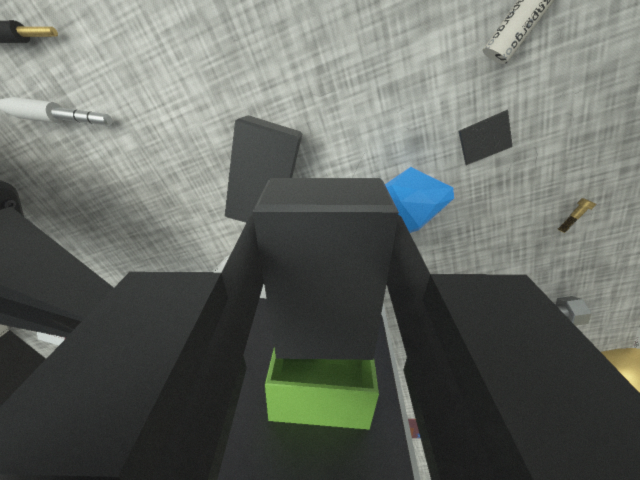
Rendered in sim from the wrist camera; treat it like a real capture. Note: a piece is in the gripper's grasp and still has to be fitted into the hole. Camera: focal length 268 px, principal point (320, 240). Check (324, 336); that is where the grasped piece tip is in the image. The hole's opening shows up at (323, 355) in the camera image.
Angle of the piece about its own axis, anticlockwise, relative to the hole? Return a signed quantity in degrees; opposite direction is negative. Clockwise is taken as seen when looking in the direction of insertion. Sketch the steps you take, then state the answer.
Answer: Across its tip, its midline runs from (283, 336) to (365, 337)
Matched to the hole, that would run from (283, 335) to (366, 338)
So it's rolled about 2° anticlockwise
Answer: 2
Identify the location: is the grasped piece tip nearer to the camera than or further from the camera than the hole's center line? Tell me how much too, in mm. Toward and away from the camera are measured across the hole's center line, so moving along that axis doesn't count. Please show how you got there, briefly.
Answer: Tip at (324, 336), hole at (323, 355)
Gap along the axis ≈ 12.7 mm
Pushed straight in, it lands at (322, 359)
Its miss has a component of 4.1 px nearer to the camera
Scale that way ≈ 2.25 px/mm
Offset = 4.1 / 2.25 = 1.8 mm
Answer: 1.8 mm nearer
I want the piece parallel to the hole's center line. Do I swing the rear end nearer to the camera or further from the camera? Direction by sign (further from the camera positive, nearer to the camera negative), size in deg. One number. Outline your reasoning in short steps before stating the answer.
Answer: If it were straight, the piece would be seen about 40° from end-on
It's seen about 37° from end-on
Its rear end leans 40 - 37 = 3° nearer to the camera, so its tip points further from the camera
Answer: 3
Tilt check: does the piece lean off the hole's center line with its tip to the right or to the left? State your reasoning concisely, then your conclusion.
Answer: Tip at (324, 336)
50 mm back along its center line: (325, 214)
If it were straight, that would be at (334, 210)
The difference has a component of 8.8 px to the left
At about 3.76 px/mm, that's 8.8 / 3.76 = 2.3 mm
Its rear end leans asin(2.3 / 50) = 3° that way, so its tip points to the right
Answer: right
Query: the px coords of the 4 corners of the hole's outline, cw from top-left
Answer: (282, 328), (367, 334), (373, 388), (270, 380)
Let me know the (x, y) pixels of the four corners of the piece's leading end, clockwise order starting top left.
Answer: (286, 318), (363, 318), (369, 358), (280, 357)
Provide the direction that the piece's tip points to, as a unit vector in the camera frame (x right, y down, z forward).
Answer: [0.01, 0.84, 0.54]
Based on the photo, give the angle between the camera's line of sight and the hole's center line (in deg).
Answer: 37
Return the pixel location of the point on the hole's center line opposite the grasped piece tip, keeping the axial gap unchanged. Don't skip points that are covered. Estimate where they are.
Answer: (325, 332)
